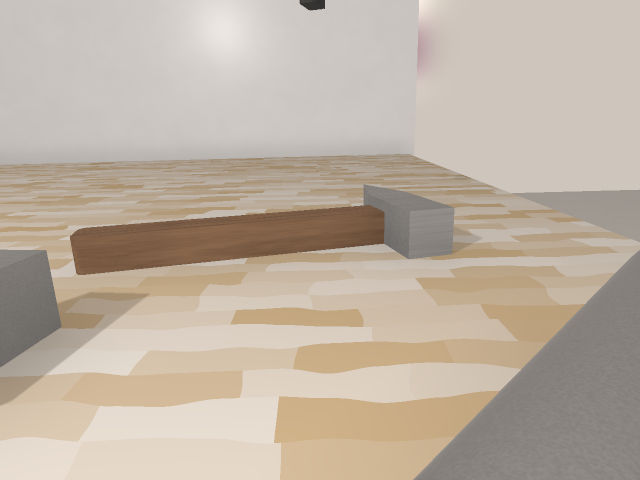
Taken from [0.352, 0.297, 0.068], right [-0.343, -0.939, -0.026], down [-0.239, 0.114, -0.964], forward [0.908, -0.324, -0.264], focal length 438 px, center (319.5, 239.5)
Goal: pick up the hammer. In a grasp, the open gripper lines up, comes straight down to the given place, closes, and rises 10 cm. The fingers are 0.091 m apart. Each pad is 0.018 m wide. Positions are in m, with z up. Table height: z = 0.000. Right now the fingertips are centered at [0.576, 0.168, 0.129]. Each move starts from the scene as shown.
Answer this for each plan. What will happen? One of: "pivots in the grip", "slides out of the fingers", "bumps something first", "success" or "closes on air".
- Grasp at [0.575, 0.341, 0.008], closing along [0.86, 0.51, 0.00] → slides out of the fingers
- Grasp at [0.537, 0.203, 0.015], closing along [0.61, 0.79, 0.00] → bumps something first
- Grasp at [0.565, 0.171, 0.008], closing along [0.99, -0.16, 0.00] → bumps something first
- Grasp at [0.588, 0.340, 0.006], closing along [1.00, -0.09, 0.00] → pivots in the grip
